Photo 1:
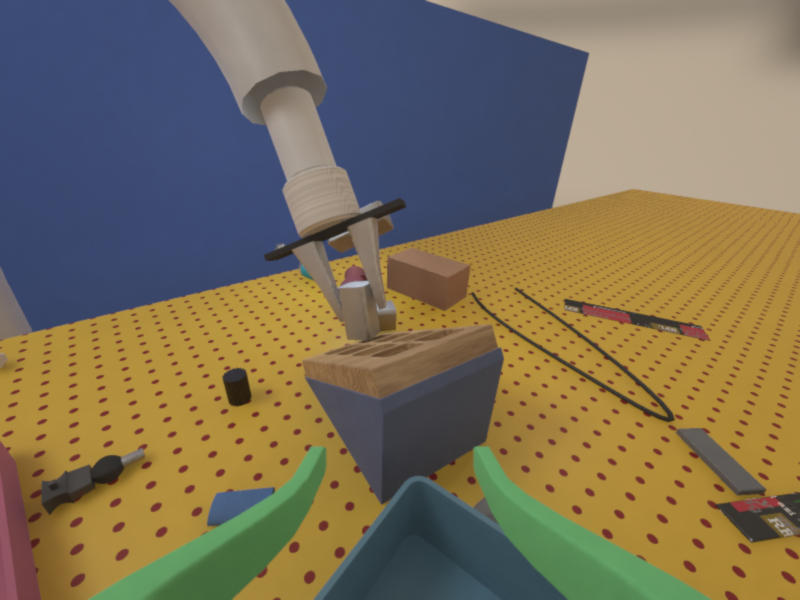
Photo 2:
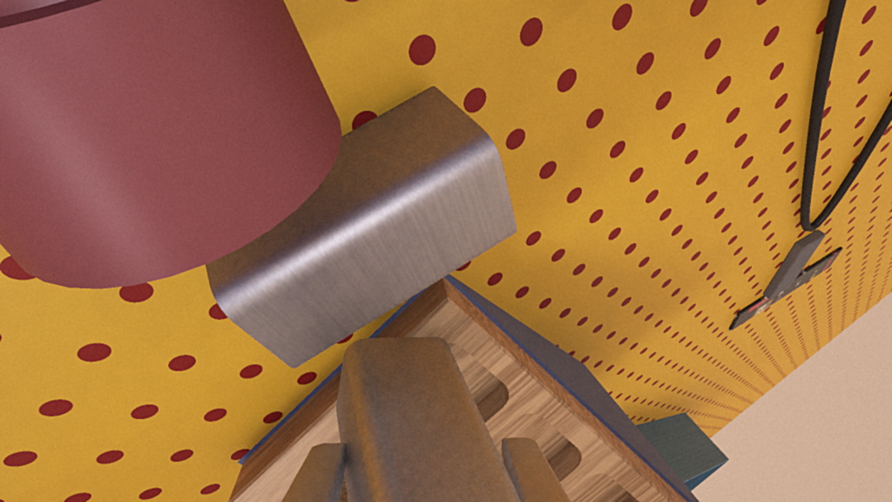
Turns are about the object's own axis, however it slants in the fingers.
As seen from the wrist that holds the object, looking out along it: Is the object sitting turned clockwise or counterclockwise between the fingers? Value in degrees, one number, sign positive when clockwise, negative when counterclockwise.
12

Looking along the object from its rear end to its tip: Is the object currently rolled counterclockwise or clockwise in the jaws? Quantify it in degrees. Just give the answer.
12° clockwise

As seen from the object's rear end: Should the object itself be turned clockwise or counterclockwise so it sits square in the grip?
counterclockwise

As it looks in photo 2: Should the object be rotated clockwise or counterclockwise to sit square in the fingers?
counterclockwise
